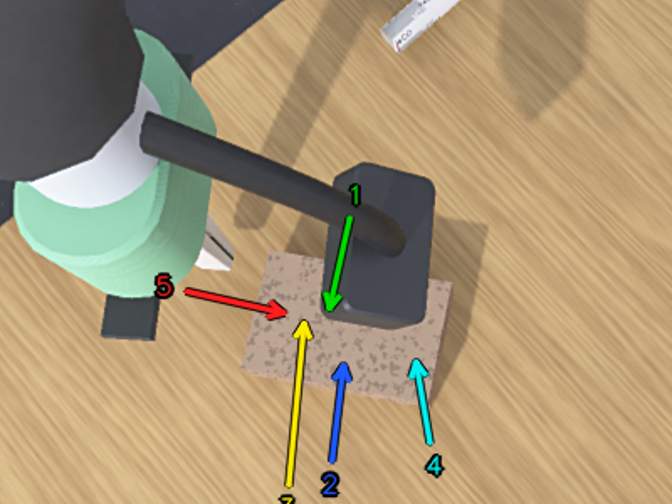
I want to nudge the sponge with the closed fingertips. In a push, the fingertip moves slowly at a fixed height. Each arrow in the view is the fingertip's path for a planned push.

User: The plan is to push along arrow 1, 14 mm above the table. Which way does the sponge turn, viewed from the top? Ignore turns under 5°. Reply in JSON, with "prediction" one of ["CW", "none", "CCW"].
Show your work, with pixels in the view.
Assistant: The push goes from (349, 217) to (329, 308).
In the view, it goes mostly down.
The center of mass is at (350, 329).
The push's line passes left of the center of mass.
Pushing down, left of the center of mass, turns it counterclockwise.
Answer: {"prediction": "CCW"}
